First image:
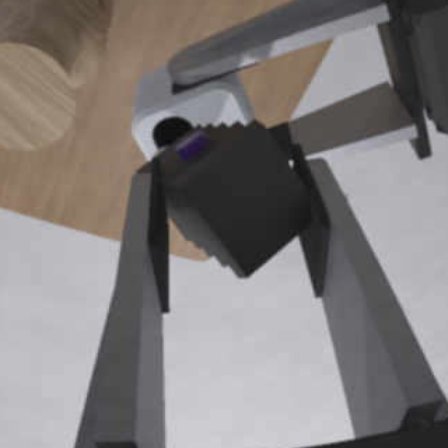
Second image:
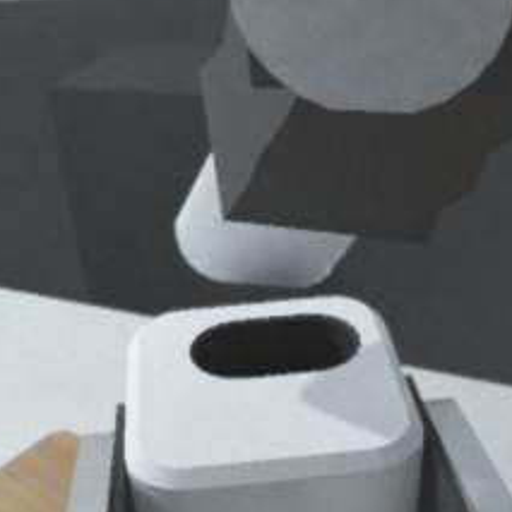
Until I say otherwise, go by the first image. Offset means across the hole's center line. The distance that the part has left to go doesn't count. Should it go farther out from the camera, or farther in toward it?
Farther in toward the camera, 3 mm.
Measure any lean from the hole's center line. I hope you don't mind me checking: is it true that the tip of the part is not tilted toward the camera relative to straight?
Yes
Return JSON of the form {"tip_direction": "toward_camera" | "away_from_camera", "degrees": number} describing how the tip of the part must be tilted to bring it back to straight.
{"tip_direction": "toward_camera", "degrees": 32}
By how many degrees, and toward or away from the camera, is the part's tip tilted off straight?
32 degrees, away from the camera.
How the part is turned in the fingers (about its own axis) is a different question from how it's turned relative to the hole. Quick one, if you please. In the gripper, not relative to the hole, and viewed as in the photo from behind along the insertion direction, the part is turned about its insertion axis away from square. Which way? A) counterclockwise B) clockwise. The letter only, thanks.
A
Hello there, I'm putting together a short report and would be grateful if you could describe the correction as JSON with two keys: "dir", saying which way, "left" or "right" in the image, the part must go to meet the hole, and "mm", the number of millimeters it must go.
{"dir": "right", "mm": 1}
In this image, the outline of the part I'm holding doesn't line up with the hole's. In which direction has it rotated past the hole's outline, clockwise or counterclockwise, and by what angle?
Counterclockwise, 7°.
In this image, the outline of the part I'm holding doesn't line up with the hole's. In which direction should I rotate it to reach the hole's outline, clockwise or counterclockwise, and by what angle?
Clockwise, 7°.
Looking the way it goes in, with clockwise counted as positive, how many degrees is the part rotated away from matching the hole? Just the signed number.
-7
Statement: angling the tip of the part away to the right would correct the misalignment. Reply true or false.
true
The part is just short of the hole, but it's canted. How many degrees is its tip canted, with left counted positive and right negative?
+14°
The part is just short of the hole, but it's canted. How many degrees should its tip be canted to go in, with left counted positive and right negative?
-14°
